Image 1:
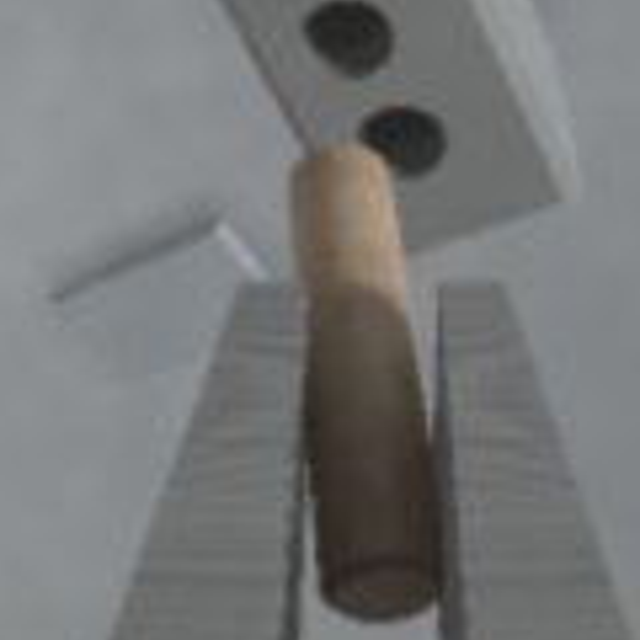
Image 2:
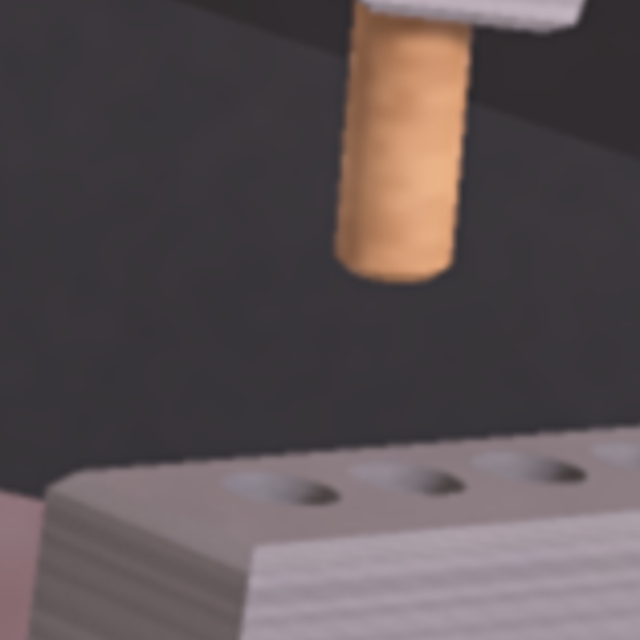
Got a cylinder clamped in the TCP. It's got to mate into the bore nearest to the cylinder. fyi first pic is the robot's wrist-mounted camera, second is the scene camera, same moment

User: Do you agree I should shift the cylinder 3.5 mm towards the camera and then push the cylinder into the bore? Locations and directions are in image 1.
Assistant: No. Swing the cylinder's rear end 5° left and 5° towards the camera, pivoting on its tip. Then make that move, and slide it straight in.
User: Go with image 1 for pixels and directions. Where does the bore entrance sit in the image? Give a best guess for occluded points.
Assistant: (346, 40)
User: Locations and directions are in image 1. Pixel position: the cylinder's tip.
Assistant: (337, 175)
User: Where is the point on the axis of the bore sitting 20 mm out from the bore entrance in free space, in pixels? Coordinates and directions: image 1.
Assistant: (343, 167)
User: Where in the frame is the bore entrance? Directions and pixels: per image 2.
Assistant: (407, 478)
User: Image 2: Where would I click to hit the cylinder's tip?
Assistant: (392, 266)
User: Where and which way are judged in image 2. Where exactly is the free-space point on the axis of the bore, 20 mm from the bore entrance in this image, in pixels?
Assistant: (445, 225)
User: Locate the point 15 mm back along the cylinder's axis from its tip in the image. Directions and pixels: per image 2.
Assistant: (408, 78)
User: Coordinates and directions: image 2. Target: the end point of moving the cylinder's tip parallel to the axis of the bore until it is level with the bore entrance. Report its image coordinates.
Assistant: (361, 474)
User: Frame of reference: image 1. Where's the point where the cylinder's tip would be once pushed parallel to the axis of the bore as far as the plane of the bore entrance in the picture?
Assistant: (340, 71)
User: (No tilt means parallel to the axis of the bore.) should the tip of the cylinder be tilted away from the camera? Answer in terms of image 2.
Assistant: no
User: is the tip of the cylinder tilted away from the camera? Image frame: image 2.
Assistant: yes
